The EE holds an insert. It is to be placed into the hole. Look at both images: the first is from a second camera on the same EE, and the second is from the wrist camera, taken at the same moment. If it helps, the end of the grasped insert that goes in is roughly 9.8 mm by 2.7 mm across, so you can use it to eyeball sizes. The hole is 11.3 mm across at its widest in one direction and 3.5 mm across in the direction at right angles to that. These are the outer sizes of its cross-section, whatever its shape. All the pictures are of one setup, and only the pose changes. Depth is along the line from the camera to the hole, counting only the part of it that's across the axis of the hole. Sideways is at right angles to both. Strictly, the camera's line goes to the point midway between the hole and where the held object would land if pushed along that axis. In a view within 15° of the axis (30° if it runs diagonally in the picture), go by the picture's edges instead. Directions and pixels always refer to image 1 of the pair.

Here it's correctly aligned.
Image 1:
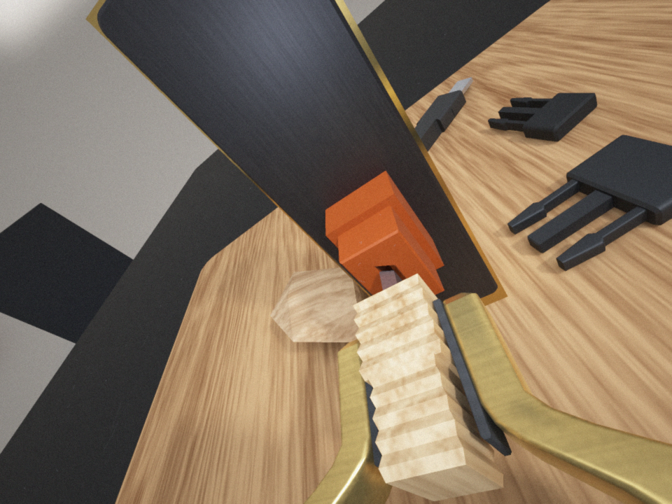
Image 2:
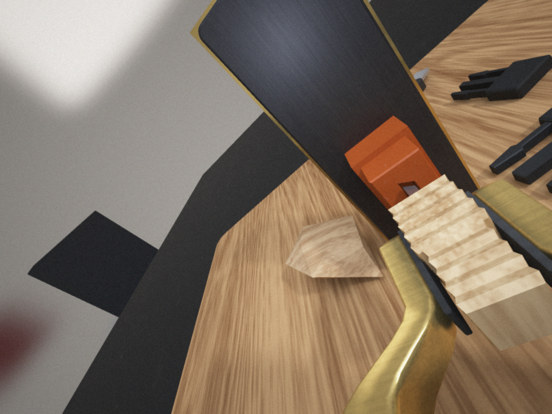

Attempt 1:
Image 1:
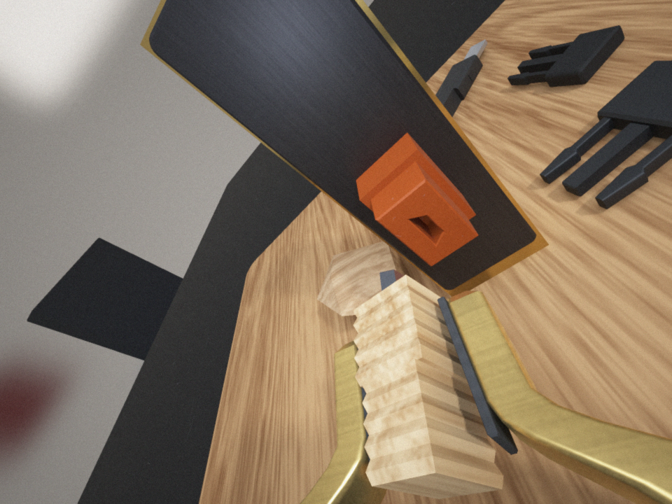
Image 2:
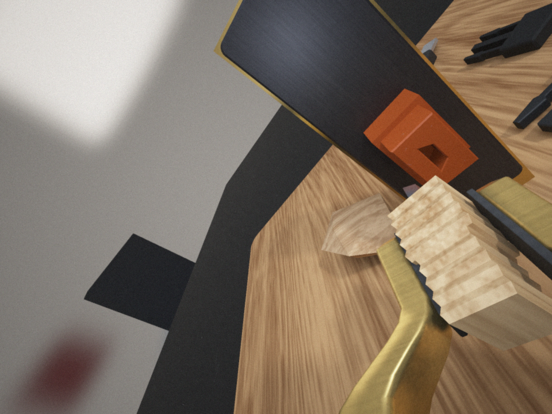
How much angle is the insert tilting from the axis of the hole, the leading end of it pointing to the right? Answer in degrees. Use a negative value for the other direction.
4

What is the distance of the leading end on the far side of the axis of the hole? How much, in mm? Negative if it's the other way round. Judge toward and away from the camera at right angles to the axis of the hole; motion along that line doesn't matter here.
1

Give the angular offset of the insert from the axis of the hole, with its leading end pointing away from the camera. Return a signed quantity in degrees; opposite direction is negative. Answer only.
-2

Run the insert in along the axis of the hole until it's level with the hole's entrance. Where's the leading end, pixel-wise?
(390, 244)

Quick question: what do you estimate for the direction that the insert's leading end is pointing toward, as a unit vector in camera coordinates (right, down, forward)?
[0.01, -0.69, 0.73]

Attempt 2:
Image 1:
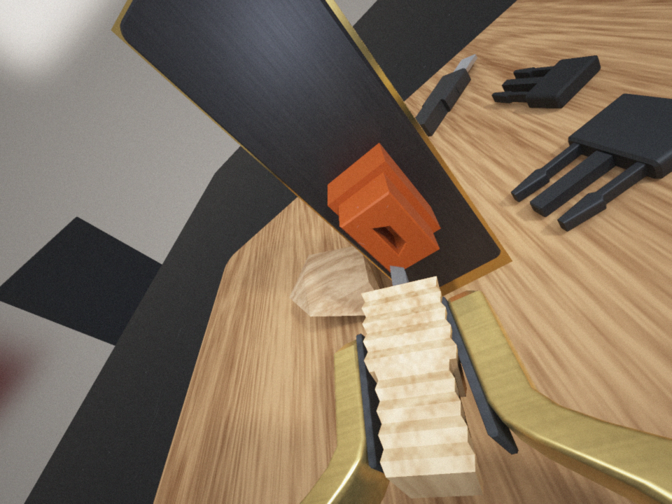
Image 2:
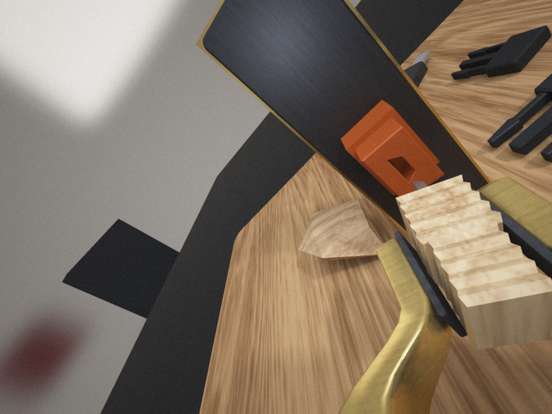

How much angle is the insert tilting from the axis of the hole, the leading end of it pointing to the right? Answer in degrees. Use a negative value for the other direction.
3

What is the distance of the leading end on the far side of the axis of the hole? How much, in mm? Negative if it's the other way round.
2

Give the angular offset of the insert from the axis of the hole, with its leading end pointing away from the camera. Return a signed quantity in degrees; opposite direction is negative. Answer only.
-1

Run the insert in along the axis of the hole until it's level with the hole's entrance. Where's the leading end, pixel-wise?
(392, 243)

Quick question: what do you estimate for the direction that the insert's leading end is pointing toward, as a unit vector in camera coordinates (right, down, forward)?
[0.02, -0.68, 0.73]

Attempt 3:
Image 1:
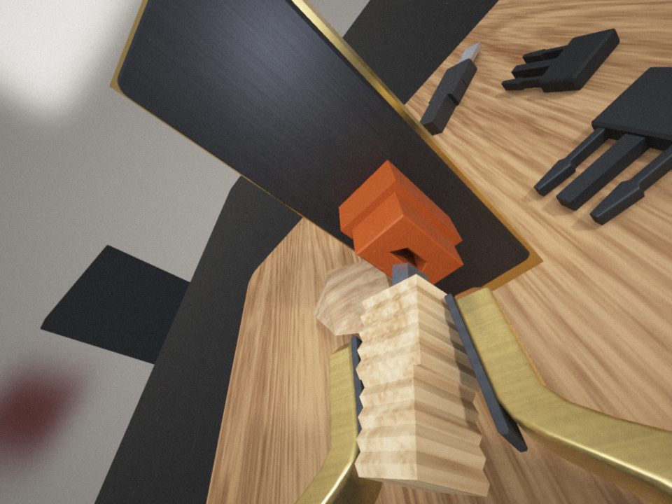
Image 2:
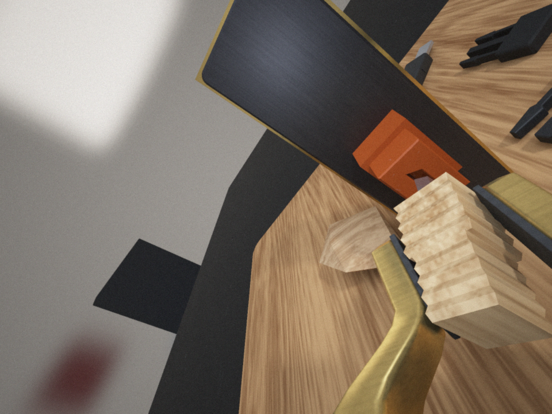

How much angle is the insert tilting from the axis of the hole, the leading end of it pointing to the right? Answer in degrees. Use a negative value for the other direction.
12

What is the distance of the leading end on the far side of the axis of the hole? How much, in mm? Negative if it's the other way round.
-2

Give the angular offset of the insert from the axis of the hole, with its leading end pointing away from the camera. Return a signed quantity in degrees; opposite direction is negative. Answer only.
-5

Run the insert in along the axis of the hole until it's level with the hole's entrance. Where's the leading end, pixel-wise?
(407, 253)

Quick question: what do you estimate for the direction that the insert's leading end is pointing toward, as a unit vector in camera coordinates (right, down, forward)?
[0.12, -0.76, 0.64]
